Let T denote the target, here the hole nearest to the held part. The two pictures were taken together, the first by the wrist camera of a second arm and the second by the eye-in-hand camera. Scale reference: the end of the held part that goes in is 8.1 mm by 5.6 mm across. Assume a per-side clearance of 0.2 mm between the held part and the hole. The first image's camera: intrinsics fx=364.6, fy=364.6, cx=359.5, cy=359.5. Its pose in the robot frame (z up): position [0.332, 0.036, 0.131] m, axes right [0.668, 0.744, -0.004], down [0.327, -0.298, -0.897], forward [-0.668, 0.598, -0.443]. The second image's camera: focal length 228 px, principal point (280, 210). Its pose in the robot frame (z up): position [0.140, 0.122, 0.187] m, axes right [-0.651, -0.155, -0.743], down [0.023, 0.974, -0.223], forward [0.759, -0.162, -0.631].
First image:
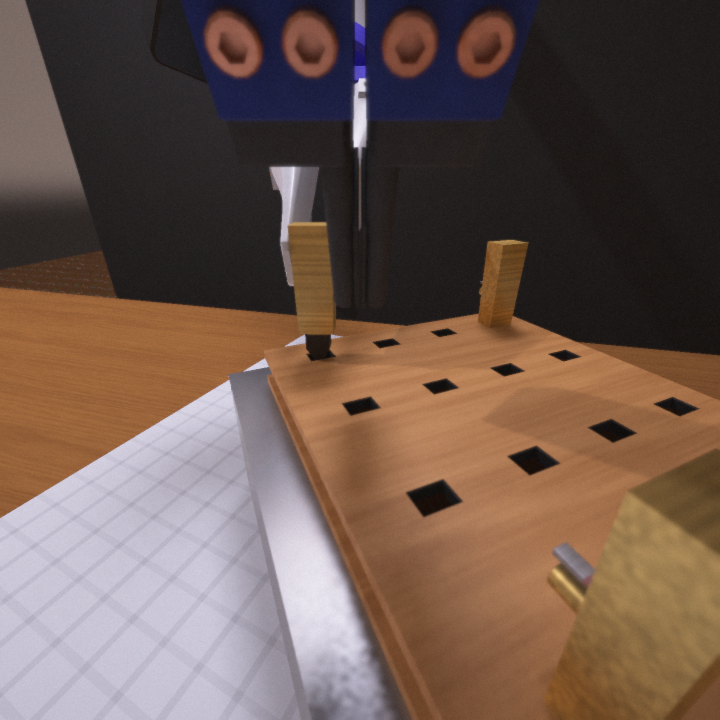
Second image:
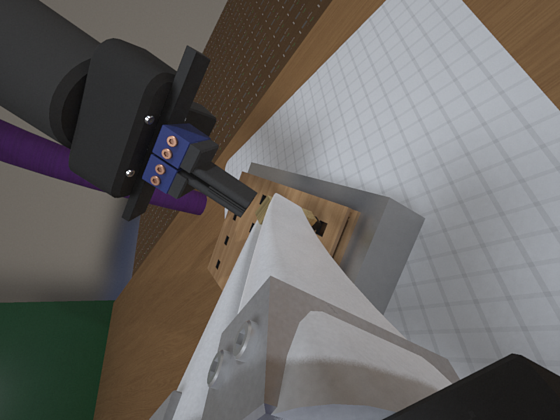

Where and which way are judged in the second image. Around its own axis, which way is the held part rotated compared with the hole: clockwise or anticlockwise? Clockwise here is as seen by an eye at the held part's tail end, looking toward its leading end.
Clockwise
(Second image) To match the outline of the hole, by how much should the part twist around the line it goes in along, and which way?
Anticlockwise, 27°.
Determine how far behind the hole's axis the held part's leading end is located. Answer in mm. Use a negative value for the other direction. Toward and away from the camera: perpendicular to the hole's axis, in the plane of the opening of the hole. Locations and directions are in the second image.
2.1
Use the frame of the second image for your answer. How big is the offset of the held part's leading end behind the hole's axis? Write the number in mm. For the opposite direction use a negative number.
2.1
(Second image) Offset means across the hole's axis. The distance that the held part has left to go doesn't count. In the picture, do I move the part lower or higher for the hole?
Move it lower in the picture.
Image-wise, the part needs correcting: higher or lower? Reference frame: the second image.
Lower
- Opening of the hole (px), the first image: (320, 355)
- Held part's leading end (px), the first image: (319, 357)
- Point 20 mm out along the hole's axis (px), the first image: (317, 302)
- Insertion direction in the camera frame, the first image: [0.00, 0.90, 0.44]
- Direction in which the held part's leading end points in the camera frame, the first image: [0.00, 0.90, 0.44]
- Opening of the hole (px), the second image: (321, 228)
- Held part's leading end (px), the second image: (319, 225)
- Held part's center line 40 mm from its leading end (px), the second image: (271, 212)
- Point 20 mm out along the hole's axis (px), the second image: (299, 222)
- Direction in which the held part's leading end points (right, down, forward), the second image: [0.74, 0.22, 0.63]
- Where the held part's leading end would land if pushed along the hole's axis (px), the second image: (319, 225)
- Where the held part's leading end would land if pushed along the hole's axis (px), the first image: (319, 358)
